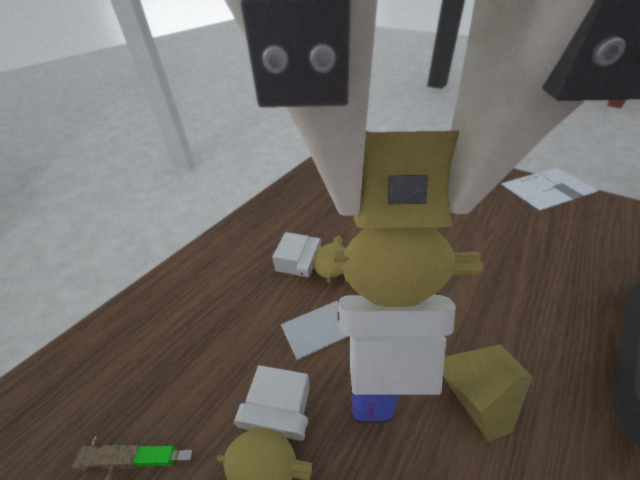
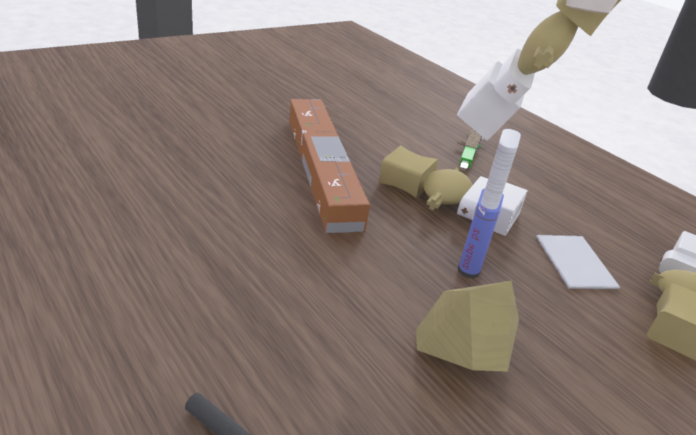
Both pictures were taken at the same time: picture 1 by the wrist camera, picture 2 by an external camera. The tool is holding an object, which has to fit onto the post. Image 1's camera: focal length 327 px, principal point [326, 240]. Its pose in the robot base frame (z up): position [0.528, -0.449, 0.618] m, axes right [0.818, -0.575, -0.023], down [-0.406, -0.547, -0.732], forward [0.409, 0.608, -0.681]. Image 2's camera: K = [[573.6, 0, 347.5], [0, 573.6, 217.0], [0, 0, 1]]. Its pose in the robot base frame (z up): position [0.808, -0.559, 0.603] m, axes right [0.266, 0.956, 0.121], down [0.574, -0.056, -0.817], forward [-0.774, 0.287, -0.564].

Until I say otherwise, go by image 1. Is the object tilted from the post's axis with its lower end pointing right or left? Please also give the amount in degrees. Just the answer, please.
right, 8°

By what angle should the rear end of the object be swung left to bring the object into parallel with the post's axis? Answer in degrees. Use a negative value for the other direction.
-8

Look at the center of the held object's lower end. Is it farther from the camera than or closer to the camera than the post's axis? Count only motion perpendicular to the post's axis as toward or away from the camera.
closer

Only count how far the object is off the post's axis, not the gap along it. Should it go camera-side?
No.

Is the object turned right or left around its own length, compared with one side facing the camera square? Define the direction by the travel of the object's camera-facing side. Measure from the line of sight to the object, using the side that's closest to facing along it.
right

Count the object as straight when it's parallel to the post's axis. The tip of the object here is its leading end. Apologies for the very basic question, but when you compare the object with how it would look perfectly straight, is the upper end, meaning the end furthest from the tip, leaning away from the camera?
Yes
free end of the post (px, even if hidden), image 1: [385, 343]
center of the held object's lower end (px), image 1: [392, 377]
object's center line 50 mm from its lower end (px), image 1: [398, 254]
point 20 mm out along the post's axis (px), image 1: [389, 317]
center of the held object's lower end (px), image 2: [477, 116]
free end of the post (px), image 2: [510, 138]
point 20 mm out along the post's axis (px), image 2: [522, 100]
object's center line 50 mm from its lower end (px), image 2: [553, 36]
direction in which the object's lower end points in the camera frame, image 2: [-0.53, 0.59, 0.60]
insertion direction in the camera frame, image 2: [-0.12, 0.82, 0.56]
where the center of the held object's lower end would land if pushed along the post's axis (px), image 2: [473, 128]
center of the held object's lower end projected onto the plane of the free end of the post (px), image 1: [390, 384]

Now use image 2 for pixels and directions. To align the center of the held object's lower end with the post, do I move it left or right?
right

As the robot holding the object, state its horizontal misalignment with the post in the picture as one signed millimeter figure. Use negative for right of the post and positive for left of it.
+18.2 mm
